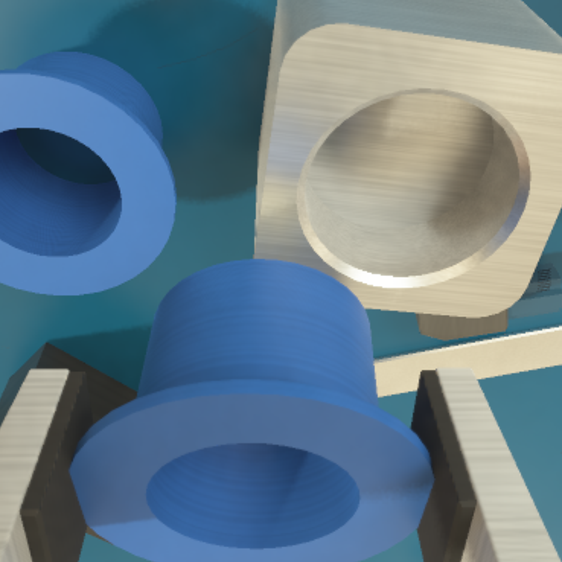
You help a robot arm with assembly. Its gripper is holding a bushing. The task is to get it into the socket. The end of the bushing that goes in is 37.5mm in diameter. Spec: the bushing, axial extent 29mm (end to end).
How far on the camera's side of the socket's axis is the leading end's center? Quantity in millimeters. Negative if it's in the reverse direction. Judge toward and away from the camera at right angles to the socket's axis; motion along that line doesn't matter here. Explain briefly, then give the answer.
Leading end at (262, 337), socket at (413, 197)
Gap along the axis ≈ 12.2 mm
Pushed straight in, it lands at (263, 291)
Its miss has a component of 73.8 px further from the camera
Scale that way ≈ 4.43 px/mm
Offset = 73.8 / 4.43 = 16.7 mm
Answer: -16.7
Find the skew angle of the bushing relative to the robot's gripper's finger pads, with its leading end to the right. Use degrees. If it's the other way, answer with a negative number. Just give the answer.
2
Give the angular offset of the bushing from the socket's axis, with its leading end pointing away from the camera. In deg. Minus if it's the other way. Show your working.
If it were straight, the bushing would be seen about 44° from end-on
It's seen about 50° from end-on
Its back end leans 50 - 44 = 6° further from the camera, so its leading end points nearer to the camera
Answer: -6
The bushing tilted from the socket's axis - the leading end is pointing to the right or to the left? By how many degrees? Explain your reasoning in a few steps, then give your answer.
Leading end at (262, 337)
20 mm back along its center line: (256, 441)
If it were straight, that would be at (260, 432)
The difference has a component of 5.8 px to the left
At about 6.68 px/mm, that's 5.8 / 6.68 = 0.9 mm
Its back end leans asin(0.9 / 20) = 3° that way, so its leading end points to the right
Answer: right, 3°
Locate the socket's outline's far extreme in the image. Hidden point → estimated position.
(417, 281)
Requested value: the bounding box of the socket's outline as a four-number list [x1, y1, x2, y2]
[305, 97, 521, 281]
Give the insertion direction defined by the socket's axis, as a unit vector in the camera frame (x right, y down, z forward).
[-0.04, -0.55, 0.84]
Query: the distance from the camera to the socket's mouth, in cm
11.7 cm
